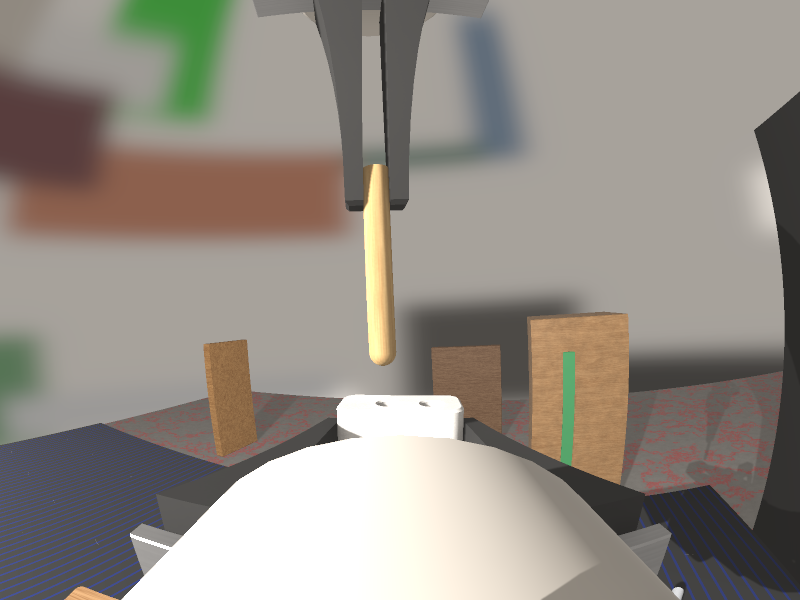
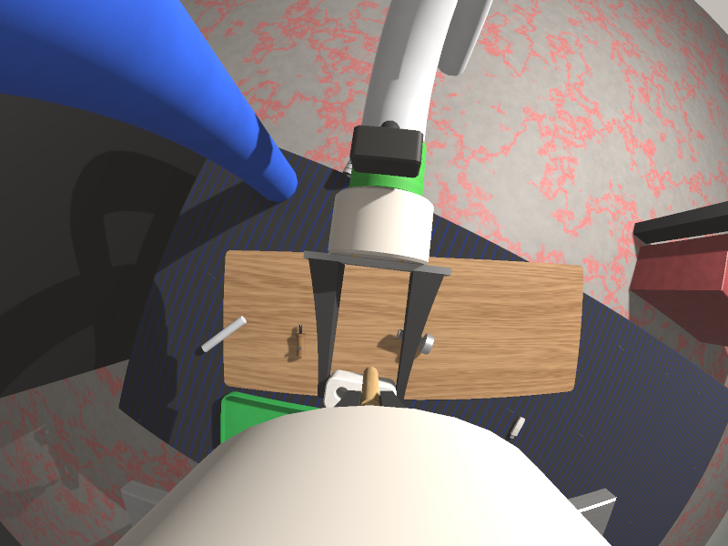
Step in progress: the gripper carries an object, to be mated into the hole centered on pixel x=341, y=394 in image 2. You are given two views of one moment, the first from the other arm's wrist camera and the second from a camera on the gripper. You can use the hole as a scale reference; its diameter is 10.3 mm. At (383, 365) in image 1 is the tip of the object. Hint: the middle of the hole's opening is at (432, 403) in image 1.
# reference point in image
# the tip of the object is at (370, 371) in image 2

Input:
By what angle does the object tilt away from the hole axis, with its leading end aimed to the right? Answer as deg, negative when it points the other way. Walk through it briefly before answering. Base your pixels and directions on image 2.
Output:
Leading end at (370, 371)
50 mm back along its center line: (370, 394)
If it were straight, that would be at (366, 394)
The difference has a component of 3.8 px to the right
At about 1.85 px/mm, that's 3.8 / 1.85 = 2.1 mm
Its tail end leans asin(2.1 / 50) = 2° that way, so its leading end points to the left
Answer: -2
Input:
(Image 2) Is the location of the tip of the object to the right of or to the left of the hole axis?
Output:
Right
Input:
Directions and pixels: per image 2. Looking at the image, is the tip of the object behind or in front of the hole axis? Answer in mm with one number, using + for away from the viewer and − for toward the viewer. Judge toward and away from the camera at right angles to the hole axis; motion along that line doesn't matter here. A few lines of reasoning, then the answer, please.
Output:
Image 2: leading end at (370, 371), hole at (341, 394)
Image 1: leading end at (383, 365), hole at (432, 403)
Let g be the gap along the axis, d the offset away from image 2's camera, and s the offset to the right in image 2
s ≈ 14.7 mm
In image 2 it looks -21.8 mm out along the axis: 0.33 g + 0.94 d - 0.08 s = -21.8
In image 1 it looks 13.4 mm out along the axis: 0.97 g + 0.26 d + 0.03 s = 13.4
Solving: g = 21.2 mm, d = -29.4 mm
Answer: -29.4
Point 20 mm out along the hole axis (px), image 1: (432, 358)
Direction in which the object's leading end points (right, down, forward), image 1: [0.04, 1.00, -0.01]
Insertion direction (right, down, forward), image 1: [0.00, 1.00, -0.02]
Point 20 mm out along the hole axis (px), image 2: (338, 402)
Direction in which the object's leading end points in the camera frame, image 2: [0.02, 0.05, 1.00]
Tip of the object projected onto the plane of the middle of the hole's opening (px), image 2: (372, 365)
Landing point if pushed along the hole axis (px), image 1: (383, 421)
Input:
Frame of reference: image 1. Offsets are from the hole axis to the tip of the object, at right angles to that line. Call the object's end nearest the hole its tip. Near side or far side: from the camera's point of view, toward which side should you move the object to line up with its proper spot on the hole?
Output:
Far side
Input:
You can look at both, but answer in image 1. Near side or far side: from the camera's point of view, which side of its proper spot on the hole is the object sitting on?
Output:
Near side
